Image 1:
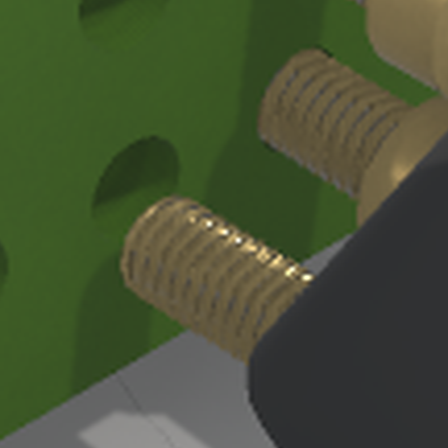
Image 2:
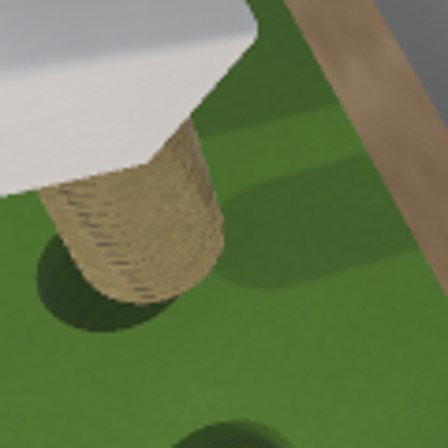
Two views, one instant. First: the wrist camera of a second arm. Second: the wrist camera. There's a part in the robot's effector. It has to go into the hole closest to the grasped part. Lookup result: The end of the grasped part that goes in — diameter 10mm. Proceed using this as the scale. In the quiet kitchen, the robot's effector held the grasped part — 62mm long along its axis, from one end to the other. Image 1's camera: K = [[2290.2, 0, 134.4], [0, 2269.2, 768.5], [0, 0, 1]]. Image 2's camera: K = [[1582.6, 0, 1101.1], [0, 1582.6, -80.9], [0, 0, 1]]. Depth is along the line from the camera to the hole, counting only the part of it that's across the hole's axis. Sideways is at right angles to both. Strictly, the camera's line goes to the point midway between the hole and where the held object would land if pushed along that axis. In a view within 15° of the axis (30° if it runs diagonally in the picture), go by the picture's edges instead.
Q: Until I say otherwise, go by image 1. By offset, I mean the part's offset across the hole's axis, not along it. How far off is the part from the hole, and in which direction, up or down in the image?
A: 3 mm down
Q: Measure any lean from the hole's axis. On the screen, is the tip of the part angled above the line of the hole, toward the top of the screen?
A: No
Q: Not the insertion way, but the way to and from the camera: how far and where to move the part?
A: 1 mm closer to the camera
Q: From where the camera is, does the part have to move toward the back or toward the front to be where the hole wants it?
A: front
